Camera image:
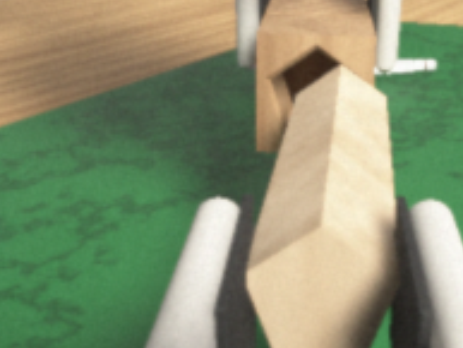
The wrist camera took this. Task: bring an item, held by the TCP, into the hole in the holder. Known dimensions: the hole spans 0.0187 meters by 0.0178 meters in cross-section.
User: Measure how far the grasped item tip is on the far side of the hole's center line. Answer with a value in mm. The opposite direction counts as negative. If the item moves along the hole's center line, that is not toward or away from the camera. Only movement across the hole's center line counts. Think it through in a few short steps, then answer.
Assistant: Tip at (340, 109), hole at (314, 96)
Gap along the axis ≈ 4.0 mm
Pushed straight in, it lands at (340, 103)
Its miss has a component of 7.9 px to the far side
Scale that way ≈ 4.6 px/mm
Offset = 7.9 / 4.6 = 1.7 mm
=> 1.7
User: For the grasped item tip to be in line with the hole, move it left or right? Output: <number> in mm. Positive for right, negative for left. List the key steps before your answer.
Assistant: Tip at (340, 109), hole at (314, 96)
Gap along the axis ≈ 4.0 mm
Pushed straight in, it lands at (340, 103)
Its miss has a component of 25.6 px right
Scale that way ≈ 4.79 px/mm
Offset = 25.6 / 4.79 = 5.3 mm
=> -5.3
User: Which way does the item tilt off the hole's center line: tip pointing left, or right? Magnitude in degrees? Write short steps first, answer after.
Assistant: Tip at (340, 109)
50 mm back along its center line: (329, 219)
If it were straight, that would be at (346, 218)
The difference has a component of 17.6 px left
At about 7.1 px/mm, that's 17.6 / 7.1 = 2.5 mm
Its tail end leans asin(2.5 / 50) = 3° that way, so its tip points right
=> Right, 3°
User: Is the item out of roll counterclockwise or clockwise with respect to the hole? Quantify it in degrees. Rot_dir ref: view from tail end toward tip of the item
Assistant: Counterclockwise, 1°
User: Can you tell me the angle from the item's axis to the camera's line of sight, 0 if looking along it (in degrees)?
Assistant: 18°
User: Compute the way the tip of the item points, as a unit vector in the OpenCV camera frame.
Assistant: [0.08, -0.38, 0.92]
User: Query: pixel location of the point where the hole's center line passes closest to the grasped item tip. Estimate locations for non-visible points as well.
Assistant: (314, 101)
